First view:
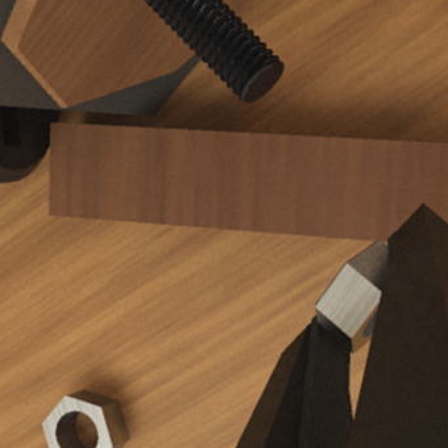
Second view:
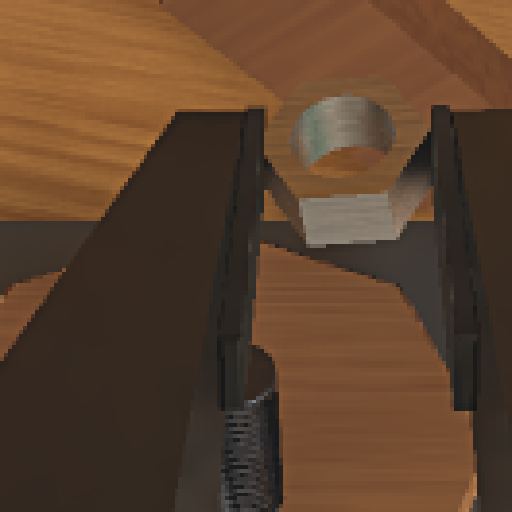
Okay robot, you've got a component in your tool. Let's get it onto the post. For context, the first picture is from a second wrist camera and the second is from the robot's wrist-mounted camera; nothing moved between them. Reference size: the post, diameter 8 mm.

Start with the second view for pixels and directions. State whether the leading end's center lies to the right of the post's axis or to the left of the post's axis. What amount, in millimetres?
11 mm right
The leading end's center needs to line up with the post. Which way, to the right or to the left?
left
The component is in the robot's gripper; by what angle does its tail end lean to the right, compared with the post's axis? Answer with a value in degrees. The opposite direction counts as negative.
-7
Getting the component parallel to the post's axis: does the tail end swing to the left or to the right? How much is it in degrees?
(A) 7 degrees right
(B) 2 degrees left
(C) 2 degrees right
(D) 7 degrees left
A
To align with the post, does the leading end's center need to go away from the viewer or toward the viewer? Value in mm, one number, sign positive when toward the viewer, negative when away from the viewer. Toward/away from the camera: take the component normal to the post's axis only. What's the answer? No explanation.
0
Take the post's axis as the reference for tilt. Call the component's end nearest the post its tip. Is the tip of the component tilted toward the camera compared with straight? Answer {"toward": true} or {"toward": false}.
{"toward": false}
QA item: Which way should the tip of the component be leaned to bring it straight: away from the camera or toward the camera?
The tip should be leaned 2° toward the camera.
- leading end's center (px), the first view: (347, 280)
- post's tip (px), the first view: (264, 83)
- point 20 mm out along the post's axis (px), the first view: (365, 186)
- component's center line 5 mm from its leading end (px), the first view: (374, 303)
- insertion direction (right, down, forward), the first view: [-0.68, -0.71, 0.16]
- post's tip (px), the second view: (237, 372)
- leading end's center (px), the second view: (352, 186)
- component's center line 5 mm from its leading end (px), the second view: (344, 149)
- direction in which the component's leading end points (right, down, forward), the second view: [0.13, 0.63, 0.76]
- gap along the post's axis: 27 mm
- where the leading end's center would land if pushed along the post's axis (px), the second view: (351, 366)
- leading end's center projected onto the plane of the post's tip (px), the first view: (215, 143)
